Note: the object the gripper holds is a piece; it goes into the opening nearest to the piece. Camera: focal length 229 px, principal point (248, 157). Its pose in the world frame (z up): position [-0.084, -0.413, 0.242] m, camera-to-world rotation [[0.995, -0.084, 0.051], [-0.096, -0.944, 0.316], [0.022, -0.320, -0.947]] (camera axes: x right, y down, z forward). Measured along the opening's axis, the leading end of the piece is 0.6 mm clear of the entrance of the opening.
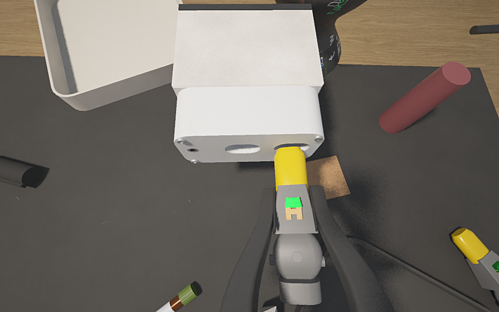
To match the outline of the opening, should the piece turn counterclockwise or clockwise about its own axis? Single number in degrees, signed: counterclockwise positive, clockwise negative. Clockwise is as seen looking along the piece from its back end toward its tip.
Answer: -12
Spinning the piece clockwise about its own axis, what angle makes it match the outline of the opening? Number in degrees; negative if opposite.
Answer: 12
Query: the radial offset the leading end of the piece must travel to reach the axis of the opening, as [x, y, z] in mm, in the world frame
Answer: [2.0, -0.1, -0.1]
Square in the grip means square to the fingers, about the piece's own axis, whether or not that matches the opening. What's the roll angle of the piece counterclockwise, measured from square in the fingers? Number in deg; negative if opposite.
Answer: 0
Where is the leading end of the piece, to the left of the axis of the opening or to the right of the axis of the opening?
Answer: Left
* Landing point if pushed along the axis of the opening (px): (288, 148)
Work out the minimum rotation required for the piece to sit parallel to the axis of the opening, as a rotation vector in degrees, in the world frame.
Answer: [-5, 0, 0]
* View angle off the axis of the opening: 70°
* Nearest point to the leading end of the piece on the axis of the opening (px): (291, 148)
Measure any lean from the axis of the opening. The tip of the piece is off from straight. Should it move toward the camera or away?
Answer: away
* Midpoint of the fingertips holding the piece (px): (291, 188)
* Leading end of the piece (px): (288, 148)
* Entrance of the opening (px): (291, 148)
